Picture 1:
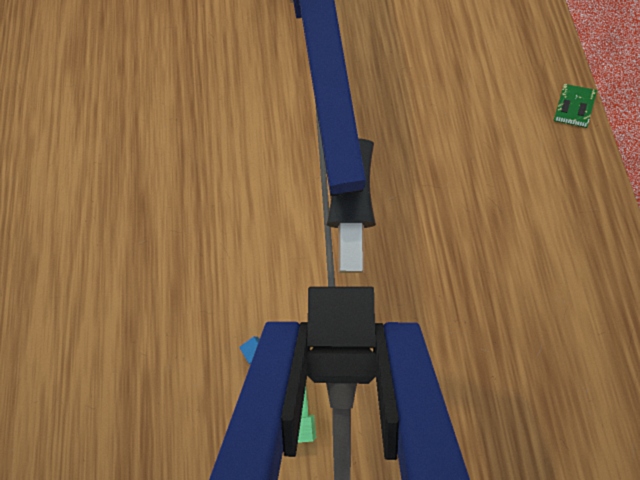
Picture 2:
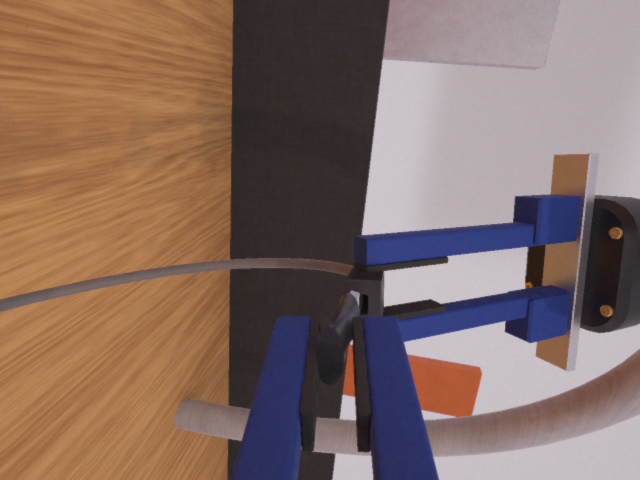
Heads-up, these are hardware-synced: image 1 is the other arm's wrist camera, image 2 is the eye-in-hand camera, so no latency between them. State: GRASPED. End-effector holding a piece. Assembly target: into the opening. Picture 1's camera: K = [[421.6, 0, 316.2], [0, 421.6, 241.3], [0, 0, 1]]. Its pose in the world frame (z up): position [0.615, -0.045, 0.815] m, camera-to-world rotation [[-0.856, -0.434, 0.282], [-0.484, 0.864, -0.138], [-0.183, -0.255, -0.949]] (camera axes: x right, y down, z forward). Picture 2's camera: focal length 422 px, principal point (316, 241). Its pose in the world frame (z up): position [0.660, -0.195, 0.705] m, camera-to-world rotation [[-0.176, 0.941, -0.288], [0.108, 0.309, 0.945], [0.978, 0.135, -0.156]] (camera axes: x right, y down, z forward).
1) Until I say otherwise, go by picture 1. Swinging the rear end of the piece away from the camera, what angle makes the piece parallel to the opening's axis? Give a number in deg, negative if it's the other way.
-2
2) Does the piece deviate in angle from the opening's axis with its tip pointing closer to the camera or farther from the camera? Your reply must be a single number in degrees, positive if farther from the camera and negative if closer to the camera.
-2
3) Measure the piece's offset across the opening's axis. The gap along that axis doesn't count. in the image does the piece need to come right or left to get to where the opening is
left
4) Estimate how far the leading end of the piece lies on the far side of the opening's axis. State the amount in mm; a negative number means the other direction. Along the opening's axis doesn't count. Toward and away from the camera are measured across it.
2
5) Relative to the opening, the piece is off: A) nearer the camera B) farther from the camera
B
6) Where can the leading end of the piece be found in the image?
(351, 271)
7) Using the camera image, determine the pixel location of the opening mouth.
(341, 290)
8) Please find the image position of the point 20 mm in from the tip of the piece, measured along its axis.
(351, 206)
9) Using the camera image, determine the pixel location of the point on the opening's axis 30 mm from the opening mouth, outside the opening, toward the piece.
(341, 188)
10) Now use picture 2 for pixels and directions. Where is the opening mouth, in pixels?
(363, 304)
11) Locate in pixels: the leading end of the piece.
(355, 301)
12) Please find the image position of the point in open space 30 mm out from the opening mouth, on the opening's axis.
(353, 341)
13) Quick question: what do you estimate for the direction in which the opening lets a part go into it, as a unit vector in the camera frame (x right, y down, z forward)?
[0.20, -0.18, 0.96]
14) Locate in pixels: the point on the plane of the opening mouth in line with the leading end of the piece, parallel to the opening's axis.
(357, 296)
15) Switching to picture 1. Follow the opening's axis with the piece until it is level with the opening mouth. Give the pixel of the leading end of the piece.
(351, 291)
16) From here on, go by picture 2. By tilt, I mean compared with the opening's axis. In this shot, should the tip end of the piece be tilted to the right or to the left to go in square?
It should be tilted to the left.
